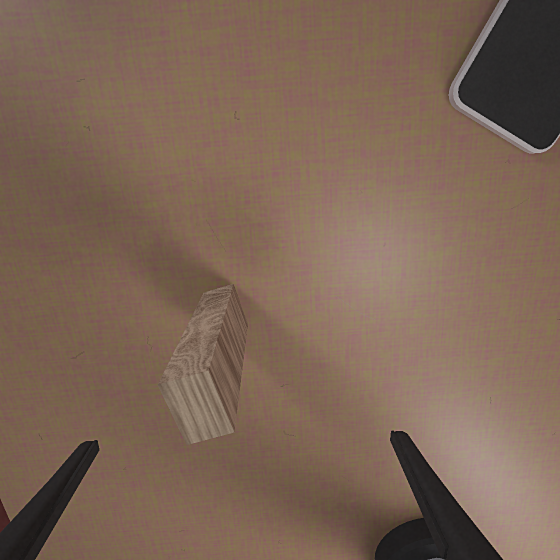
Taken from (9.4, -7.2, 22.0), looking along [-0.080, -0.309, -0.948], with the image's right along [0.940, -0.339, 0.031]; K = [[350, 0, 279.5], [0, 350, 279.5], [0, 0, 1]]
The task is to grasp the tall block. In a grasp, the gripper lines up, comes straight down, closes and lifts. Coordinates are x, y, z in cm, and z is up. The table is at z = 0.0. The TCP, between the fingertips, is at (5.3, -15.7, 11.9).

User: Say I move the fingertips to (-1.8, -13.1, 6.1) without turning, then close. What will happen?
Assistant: A finger hits the tall block on the way in.

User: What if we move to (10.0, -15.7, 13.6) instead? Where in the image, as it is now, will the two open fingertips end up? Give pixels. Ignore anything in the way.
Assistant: (212, 442) and (555, 431)

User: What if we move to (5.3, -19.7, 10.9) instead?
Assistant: (158, 497) and (405, 488)

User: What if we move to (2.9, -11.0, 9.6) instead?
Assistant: (6, 325) and (280, 318)

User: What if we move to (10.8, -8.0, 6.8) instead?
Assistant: (181, 171) and (430, 168)
